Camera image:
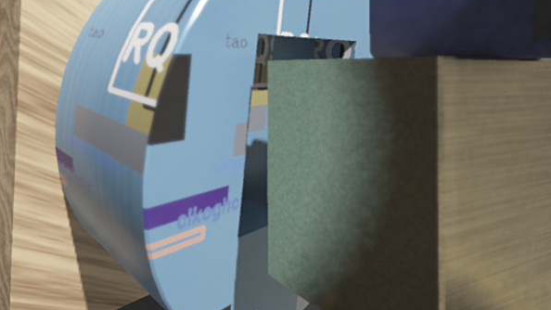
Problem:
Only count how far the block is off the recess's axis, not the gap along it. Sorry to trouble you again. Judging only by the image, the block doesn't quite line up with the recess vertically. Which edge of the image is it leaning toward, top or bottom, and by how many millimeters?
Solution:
Bottom, 3.3 mm
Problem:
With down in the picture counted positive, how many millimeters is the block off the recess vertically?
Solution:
3.3 mm
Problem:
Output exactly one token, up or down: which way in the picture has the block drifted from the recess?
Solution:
down
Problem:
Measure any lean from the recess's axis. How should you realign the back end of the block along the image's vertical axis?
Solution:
Tilt it down
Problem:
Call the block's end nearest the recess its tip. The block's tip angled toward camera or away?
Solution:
away
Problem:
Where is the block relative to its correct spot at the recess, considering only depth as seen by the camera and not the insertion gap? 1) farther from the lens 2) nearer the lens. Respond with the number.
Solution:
2
